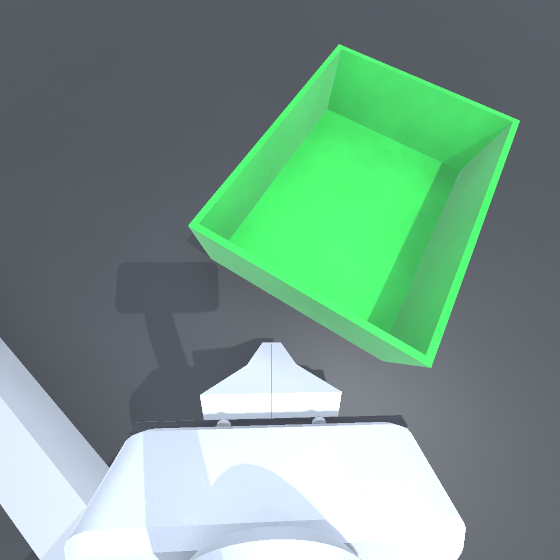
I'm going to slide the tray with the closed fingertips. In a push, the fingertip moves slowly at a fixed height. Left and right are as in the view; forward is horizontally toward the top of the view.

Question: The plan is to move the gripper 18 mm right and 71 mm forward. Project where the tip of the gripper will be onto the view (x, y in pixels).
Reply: [297, 242]

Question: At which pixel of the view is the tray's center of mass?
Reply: [355, 199]

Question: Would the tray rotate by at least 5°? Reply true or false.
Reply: true

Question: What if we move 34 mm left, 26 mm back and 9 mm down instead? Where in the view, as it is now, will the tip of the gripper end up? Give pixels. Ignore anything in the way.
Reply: [216, 390]

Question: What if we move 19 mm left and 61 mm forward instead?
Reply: [245, 254]

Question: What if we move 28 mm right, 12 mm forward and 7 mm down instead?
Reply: [314, 328]
